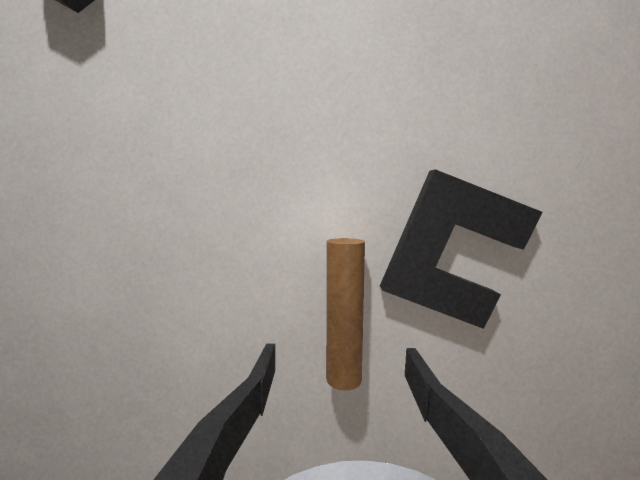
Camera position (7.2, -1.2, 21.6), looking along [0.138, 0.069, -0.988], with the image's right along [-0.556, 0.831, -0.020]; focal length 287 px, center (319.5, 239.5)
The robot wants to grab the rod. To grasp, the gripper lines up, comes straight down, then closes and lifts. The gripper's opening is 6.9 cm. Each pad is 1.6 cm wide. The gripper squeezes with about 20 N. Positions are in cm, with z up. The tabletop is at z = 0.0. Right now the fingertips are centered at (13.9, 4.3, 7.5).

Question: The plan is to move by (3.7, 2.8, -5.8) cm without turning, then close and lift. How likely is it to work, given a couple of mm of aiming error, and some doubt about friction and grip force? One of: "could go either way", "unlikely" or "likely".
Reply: could go either way

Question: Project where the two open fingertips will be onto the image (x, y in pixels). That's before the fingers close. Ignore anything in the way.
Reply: (293, 371) and (384, 374)

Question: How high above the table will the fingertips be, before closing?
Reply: 1.8 cm

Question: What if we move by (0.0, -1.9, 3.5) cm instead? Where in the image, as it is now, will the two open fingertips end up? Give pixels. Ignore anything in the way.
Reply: (221, 380) and (391, 386)

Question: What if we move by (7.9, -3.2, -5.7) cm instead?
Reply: (197, 373) and (288, 376)

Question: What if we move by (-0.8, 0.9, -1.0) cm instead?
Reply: (298, 344) and (421, 348)

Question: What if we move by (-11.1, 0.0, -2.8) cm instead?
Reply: (386, 183) and (507, 186)

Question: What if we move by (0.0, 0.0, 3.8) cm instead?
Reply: (259, 409) and (431, 415)

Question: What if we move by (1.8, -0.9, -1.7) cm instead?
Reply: (252, 356) and (367, 360)

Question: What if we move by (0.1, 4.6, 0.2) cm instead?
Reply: (345, 405) and (475, 410)
